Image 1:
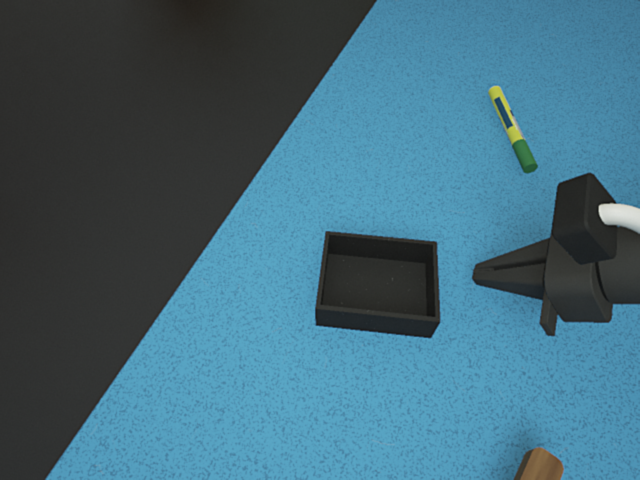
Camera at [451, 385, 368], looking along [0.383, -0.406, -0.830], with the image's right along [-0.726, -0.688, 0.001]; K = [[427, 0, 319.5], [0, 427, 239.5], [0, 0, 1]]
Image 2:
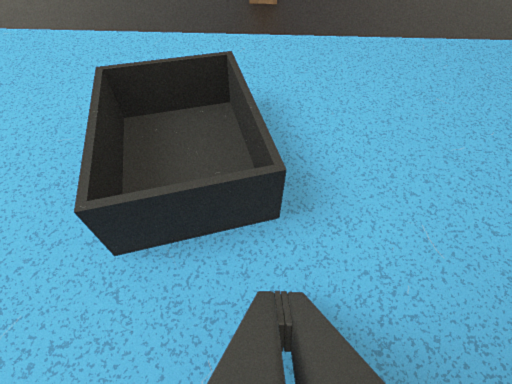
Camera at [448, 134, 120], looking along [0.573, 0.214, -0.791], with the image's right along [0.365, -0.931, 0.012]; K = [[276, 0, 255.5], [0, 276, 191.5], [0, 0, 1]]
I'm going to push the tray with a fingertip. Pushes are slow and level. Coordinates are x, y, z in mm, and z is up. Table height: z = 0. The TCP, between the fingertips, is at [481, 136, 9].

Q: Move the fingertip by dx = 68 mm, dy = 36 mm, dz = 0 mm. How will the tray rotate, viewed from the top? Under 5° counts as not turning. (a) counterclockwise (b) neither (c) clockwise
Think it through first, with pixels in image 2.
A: The push goes from [279, 302] to [257, 160].
In image 2, it goes mostly up.
The center of mass is at [183, 144]. Projected to the push's height, it's at [185, 150].
The push's line passes right of the center of mass.
Pushing up, right of the center of mass, turns it counterclockwise.
Answer: a
